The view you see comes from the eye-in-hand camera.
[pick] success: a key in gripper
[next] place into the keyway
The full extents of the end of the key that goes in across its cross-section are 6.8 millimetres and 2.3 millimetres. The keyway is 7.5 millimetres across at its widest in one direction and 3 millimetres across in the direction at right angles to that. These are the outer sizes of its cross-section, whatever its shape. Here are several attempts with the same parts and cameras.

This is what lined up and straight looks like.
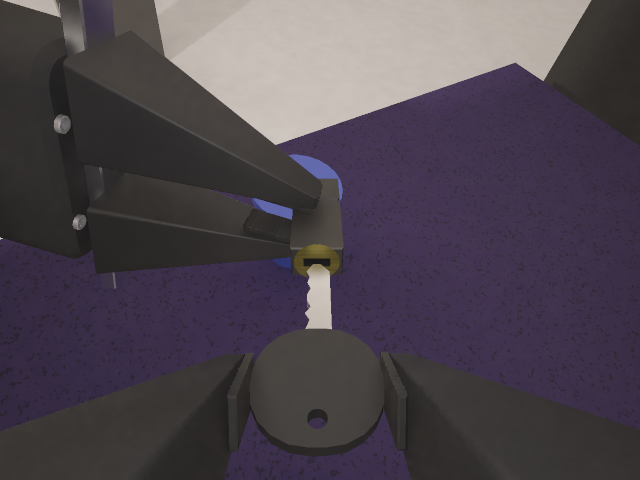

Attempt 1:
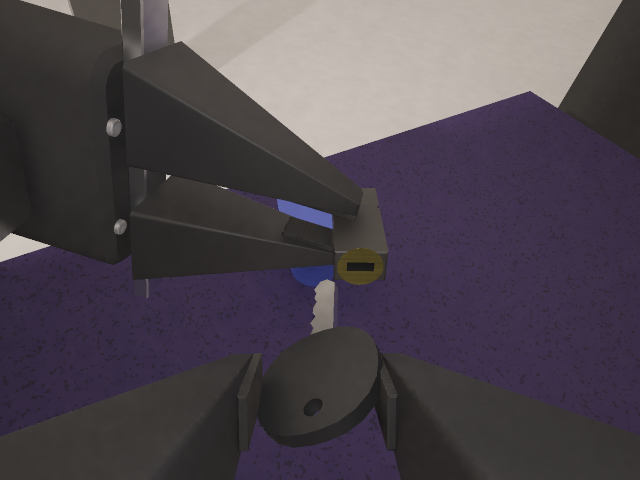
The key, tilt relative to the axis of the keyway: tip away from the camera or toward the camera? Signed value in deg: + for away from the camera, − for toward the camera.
7
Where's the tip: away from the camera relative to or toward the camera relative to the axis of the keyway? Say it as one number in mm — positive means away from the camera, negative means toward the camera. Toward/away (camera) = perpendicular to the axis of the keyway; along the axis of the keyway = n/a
5
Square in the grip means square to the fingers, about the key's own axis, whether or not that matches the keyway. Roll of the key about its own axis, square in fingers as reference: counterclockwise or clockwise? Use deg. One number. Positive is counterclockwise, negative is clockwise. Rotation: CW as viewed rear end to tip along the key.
25
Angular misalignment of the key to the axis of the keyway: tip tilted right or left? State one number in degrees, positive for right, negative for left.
2
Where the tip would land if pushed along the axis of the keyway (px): (325, 283)
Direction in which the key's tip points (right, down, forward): [0.05, -0.46, 0.89]

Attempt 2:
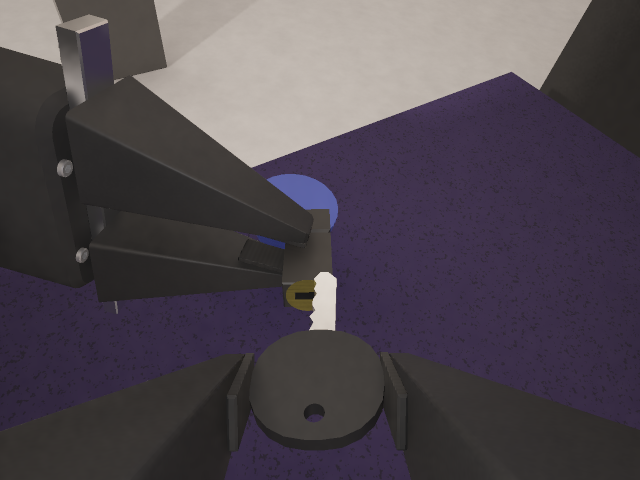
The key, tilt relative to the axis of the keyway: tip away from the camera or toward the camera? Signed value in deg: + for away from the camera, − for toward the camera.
6
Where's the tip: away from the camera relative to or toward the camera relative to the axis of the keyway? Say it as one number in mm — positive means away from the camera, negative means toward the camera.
-8
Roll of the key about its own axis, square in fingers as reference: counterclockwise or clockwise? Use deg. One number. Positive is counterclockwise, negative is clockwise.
4
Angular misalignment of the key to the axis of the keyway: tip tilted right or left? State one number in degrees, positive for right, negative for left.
3
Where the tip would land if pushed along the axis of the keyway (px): (324, 274)
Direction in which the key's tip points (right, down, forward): [0.05, -0.54, 0.84]

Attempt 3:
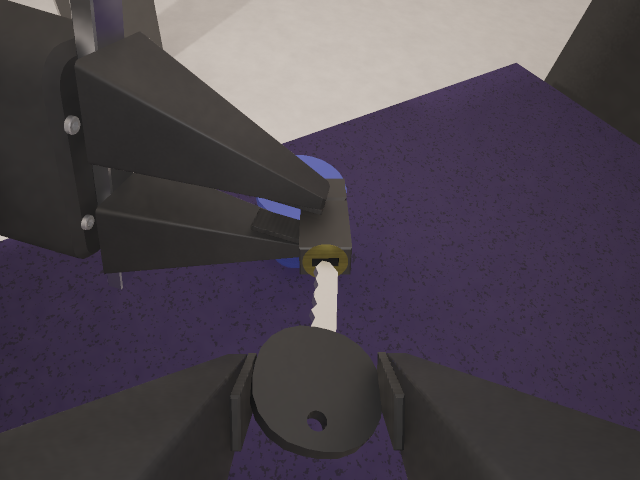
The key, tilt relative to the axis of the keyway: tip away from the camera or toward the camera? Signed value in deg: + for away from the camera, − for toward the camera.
-2
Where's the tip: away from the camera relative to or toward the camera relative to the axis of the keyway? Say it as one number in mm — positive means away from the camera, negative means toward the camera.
-2
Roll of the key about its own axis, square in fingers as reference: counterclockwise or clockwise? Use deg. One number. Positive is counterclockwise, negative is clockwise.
-16
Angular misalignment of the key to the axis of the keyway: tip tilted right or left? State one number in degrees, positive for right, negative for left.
4
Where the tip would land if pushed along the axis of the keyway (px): (324, 257)
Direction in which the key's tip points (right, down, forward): [0.05, -0.65, 0.76]

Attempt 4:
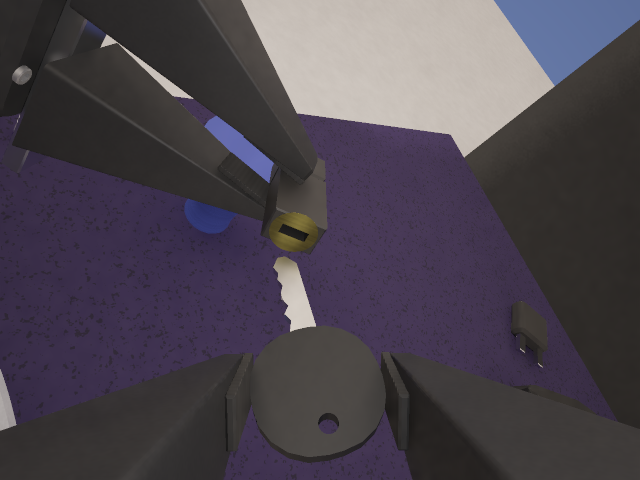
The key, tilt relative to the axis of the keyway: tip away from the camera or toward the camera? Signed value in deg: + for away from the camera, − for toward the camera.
-6
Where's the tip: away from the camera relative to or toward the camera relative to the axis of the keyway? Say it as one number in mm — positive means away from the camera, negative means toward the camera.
7
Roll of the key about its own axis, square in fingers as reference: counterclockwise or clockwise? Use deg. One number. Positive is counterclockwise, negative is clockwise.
-1
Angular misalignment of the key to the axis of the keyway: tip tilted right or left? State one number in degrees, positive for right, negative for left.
-16
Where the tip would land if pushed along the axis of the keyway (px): (282, 252)
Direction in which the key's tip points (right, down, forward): [-0.26, -0.69, 0.67]

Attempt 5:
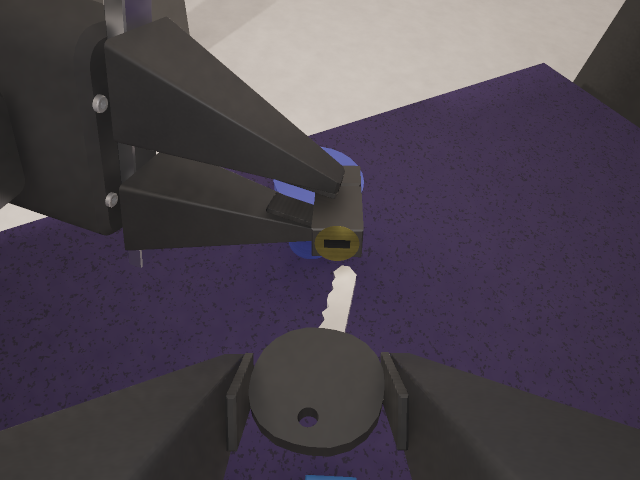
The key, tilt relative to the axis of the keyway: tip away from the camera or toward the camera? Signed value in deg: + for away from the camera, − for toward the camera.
0
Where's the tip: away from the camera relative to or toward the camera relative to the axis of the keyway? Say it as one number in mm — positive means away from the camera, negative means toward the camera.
2
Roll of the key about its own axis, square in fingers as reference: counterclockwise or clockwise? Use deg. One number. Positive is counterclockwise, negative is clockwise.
1
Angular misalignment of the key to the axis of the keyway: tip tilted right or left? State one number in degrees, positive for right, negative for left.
9
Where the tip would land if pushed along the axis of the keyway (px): (345, 250)
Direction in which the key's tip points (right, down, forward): [0.21, -0.60, 0.77]

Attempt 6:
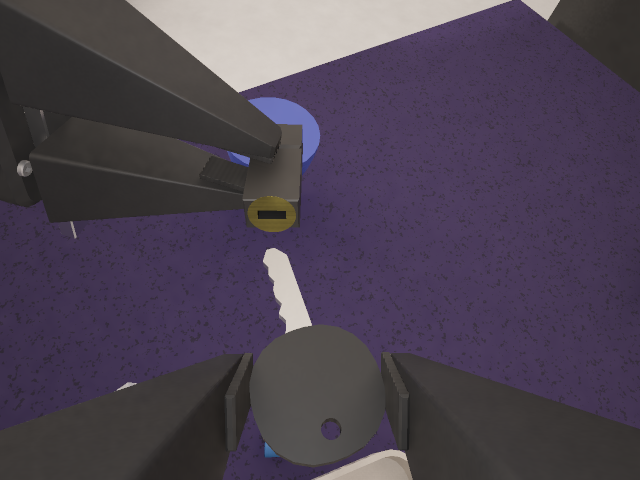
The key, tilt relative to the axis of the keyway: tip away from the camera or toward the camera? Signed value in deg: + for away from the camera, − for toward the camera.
-7
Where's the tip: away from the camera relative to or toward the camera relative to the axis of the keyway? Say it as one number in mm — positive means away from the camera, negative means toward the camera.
3
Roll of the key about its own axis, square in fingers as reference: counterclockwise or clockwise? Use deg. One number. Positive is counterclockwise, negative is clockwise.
-2
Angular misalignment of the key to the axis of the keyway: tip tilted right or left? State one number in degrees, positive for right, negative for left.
-20
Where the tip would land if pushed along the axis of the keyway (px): (273, 224)
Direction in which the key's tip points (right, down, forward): [-0.33, -0.78, 0.53]

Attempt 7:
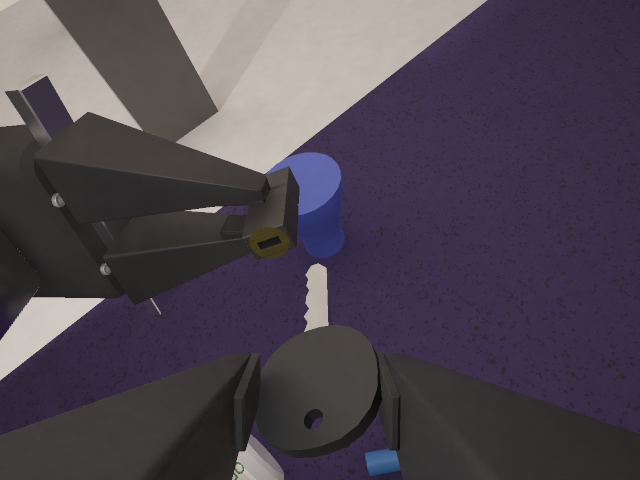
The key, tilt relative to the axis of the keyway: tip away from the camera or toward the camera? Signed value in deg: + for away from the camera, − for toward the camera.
0
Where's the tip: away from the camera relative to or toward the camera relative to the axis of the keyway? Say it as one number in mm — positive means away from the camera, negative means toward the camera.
-8
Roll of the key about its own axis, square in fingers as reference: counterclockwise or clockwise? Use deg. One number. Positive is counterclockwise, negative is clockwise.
23
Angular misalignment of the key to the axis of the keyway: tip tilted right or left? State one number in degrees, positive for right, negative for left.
0
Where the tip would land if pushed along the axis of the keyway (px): (316, 225)
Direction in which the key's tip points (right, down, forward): [-0.01, -0.62, 0.79]
